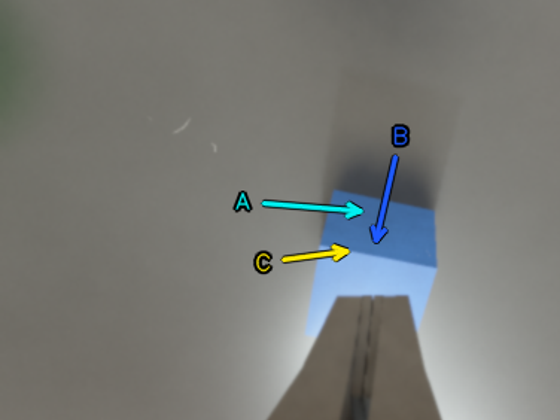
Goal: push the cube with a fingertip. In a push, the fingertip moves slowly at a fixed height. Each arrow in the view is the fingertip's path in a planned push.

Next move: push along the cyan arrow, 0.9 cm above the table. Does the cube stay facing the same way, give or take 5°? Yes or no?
No
